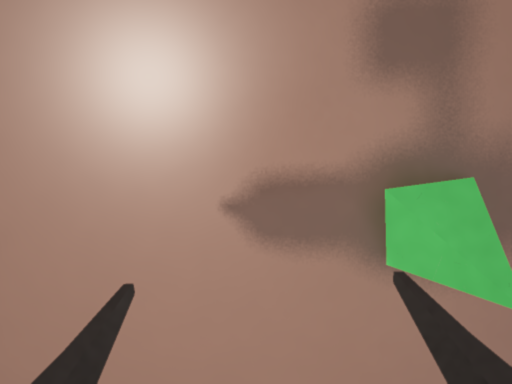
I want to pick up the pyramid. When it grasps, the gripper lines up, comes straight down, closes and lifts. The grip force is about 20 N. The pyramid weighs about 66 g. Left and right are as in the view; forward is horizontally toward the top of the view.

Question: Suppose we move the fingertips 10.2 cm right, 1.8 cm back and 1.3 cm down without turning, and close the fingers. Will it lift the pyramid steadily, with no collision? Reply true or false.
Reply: true

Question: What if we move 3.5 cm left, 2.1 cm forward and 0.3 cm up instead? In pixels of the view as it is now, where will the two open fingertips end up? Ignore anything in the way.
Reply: (17, 238) and (298, 225)

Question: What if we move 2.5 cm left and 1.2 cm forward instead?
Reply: (58, 258) and (326, 246)

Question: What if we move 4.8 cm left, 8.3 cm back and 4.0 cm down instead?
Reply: (86, 373) and (258, 366)
